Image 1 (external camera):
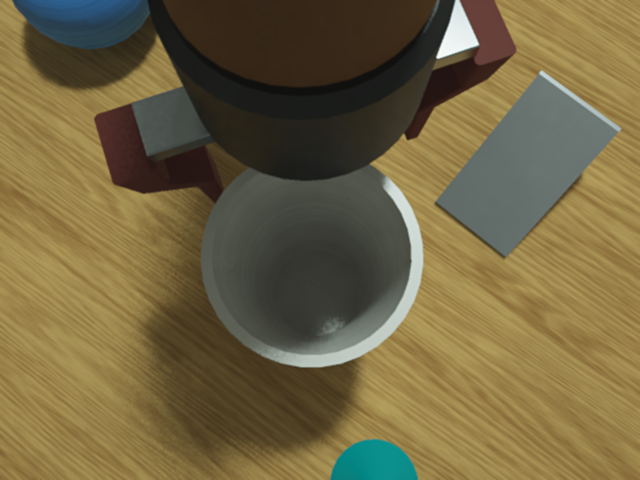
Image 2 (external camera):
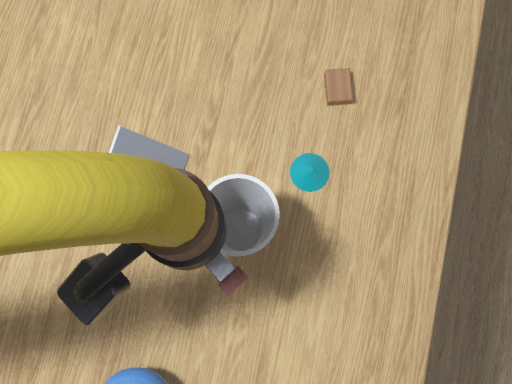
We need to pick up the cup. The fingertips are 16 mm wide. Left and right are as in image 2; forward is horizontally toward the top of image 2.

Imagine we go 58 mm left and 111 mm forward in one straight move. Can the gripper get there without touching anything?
No.
